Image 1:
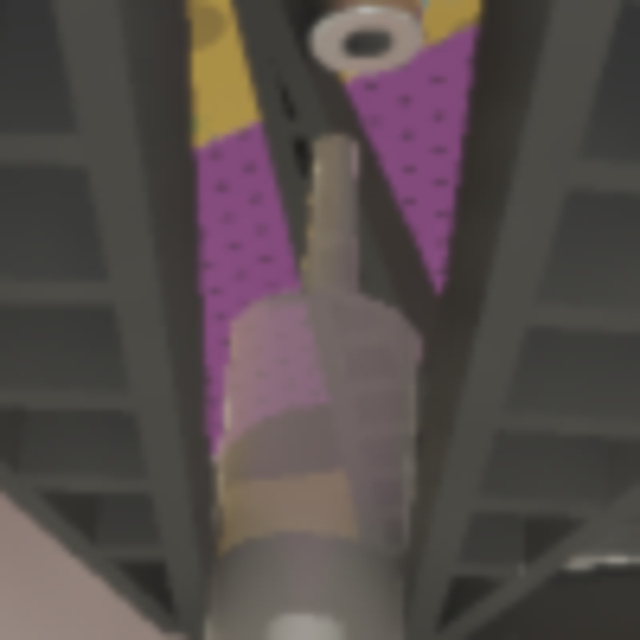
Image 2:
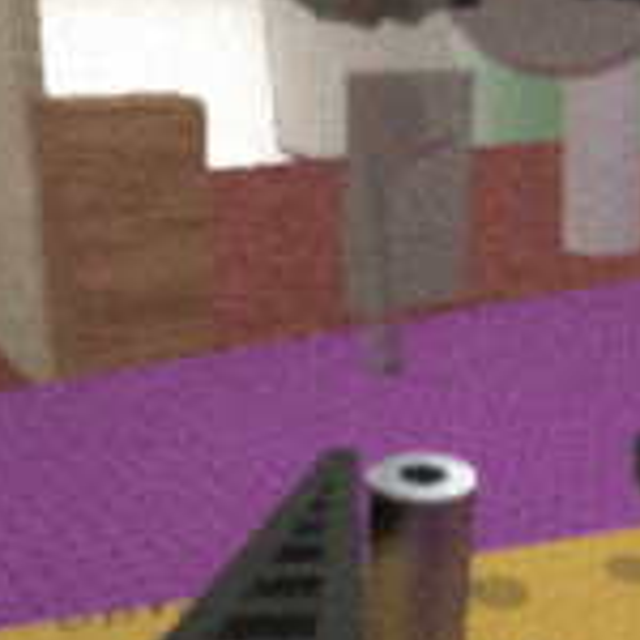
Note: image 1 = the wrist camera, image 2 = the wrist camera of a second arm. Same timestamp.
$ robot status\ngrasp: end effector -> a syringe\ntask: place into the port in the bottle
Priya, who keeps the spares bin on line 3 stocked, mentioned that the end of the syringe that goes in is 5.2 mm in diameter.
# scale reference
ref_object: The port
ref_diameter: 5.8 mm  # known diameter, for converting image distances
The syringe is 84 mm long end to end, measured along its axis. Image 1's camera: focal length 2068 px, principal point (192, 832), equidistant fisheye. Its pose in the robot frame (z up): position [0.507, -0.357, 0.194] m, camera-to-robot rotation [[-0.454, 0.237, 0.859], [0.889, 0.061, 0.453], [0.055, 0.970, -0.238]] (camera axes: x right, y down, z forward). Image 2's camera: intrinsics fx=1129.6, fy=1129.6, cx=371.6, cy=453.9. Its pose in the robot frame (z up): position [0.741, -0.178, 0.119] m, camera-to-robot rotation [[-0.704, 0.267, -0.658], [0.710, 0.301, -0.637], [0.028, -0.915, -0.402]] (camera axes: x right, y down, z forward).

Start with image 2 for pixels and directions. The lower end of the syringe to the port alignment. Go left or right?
Right

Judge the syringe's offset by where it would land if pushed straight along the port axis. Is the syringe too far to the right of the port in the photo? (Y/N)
N

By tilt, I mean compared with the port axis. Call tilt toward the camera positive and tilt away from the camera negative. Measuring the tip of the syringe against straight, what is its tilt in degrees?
+5°

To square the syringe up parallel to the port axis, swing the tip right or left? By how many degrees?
Left, 7 degrees

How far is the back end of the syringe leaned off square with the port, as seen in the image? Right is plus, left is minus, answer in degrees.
-7°
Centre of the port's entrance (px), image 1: (367, 43)
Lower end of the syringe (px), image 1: (337, 147)
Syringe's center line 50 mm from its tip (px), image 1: (307, 588)
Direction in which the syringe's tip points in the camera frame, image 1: [0.08, -0.95, 0.29]
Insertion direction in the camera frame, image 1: [-0.05, -0.97, 0.24]
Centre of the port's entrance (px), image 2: (423, 474)
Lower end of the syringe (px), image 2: (387, 370)
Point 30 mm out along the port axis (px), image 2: (437, 201)
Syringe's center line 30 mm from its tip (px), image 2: (361, 72)
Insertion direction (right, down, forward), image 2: [-0.03, 0.92, 0.40]
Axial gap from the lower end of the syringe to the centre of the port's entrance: 0.0121 m
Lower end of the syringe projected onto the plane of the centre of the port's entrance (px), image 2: (383, 473)
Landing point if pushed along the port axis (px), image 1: (327, 52)
